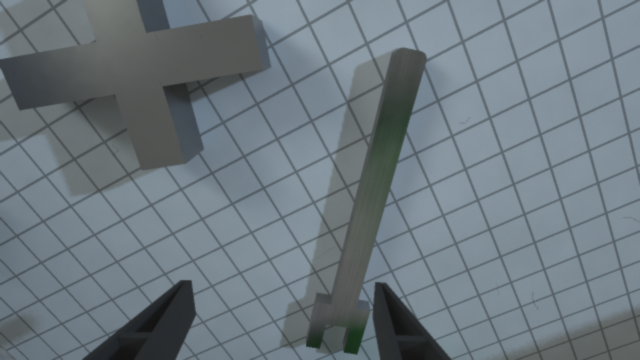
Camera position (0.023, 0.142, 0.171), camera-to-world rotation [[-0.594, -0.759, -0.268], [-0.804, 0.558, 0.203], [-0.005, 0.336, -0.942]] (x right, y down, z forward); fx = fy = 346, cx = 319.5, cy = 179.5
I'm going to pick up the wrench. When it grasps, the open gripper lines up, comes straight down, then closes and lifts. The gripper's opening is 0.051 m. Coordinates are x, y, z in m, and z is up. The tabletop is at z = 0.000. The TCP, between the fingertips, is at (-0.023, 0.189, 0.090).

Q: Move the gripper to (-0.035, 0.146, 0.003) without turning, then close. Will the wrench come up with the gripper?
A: Yes

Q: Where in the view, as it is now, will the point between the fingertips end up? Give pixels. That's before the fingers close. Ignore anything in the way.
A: (384, 159)

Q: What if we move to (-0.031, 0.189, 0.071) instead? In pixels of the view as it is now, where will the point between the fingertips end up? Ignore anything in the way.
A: (305, 279)
